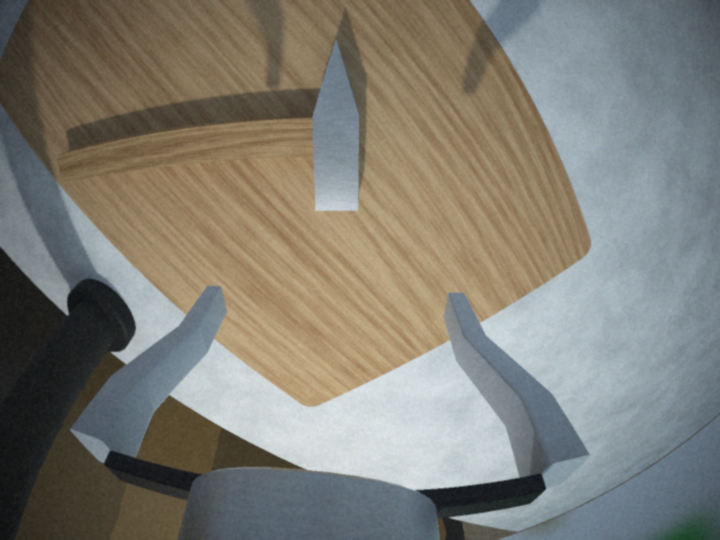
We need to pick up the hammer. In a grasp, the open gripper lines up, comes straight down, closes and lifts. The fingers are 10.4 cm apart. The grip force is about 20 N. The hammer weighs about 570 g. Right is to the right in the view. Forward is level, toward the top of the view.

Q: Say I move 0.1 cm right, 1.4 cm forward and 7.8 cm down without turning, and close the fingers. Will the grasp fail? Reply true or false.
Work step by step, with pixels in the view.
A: Open fingertips: (262, 210) and (424, 213)
Their height above the table: 3.3 cm
Way in: clear.
Between the pads: nothing. They close 0.5 cm short of it.
Answer: true

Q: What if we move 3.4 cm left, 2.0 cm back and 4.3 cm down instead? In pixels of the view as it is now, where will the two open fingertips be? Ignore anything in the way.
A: (205, 284) and (370, 289)

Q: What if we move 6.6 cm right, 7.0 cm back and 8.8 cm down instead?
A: (362, 305) and (488, 306)
